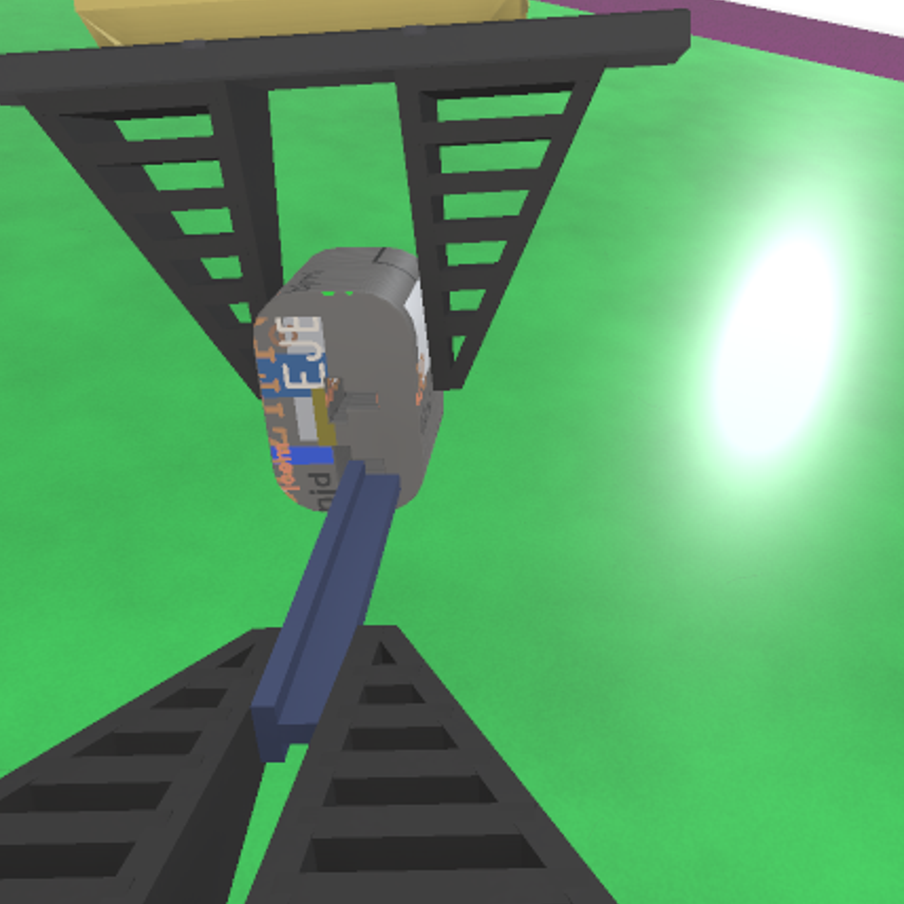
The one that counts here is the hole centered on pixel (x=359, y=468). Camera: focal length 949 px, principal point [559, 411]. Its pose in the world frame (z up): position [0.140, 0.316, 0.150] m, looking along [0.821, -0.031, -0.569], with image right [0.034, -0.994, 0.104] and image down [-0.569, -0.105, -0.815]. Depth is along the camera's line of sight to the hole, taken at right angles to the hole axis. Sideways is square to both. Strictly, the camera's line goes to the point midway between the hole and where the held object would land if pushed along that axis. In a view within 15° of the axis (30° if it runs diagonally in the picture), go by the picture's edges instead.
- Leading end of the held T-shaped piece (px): [375, 482]
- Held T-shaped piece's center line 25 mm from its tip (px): [346, 570]
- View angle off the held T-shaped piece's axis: 30 degrees
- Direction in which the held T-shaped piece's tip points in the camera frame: [-0.02, -0.42, 0.91]
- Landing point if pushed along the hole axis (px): [384, 460]

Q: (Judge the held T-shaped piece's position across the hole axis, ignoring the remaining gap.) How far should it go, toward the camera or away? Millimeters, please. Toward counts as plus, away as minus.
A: -3.2 mm

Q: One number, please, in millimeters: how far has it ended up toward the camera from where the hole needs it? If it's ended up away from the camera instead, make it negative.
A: +3.2 mm

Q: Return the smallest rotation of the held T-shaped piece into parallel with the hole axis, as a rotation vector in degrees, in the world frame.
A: [0, 0, -2]

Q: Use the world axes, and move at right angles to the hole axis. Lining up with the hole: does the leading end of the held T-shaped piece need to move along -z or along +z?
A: -z

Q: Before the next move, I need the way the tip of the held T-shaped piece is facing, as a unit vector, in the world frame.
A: [0.98, 0.03, -0.18]

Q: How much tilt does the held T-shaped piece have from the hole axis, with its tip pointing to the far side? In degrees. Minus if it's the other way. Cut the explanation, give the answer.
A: 1

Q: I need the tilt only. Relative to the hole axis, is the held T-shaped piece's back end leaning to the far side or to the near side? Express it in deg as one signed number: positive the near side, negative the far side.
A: 1

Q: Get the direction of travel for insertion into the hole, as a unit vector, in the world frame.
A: [0.98, 0.00, -0.17]

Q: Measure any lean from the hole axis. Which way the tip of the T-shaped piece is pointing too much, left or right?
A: It points too much to the left.

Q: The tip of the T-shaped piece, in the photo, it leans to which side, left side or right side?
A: left

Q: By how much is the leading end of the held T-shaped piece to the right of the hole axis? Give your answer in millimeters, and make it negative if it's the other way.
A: 3.3

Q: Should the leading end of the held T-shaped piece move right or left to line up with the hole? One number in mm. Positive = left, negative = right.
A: 3.3
